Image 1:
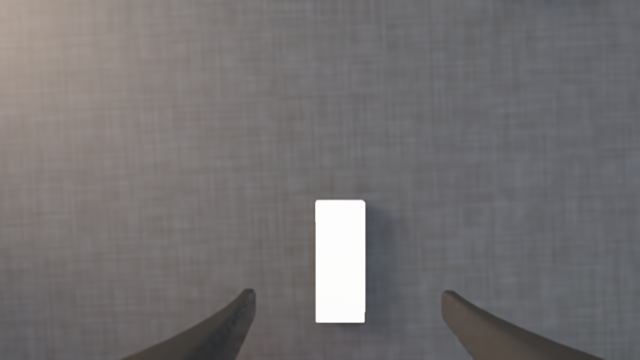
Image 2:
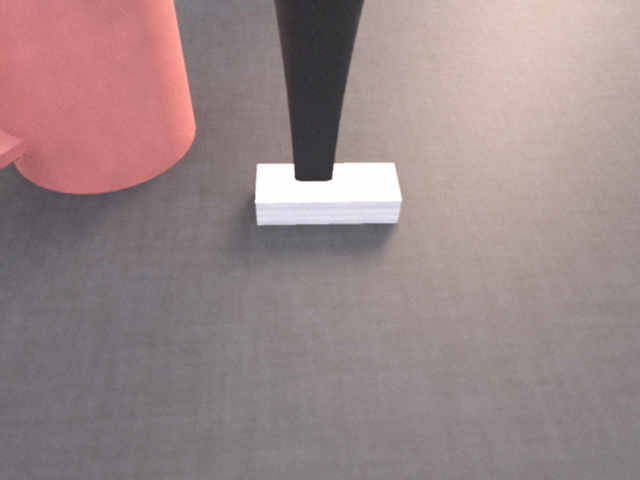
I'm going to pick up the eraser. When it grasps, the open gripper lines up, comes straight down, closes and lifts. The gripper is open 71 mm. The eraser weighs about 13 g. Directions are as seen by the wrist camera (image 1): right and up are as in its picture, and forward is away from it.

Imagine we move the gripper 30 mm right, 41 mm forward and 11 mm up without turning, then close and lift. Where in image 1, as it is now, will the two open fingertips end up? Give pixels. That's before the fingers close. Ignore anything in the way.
[331, 254] and [478, 255]

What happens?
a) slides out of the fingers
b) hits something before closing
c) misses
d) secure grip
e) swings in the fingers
b
